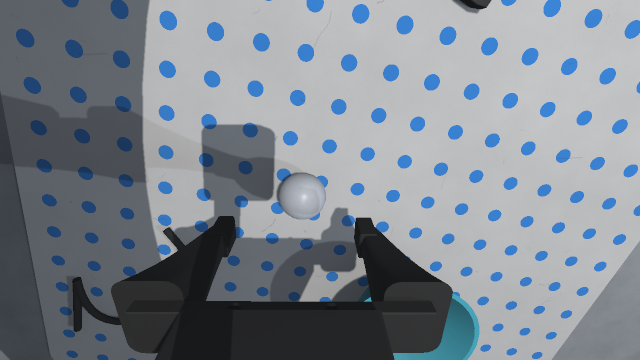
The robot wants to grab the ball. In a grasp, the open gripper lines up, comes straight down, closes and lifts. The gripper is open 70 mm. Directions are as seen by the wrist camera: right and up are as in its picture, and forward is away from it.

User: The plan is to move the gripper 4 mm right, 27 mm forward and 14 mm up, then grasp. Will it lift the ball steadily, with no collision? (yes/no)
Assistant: yes

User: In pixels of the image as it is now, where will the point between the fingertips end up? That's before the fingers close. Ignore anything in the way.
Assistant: [303, 200]
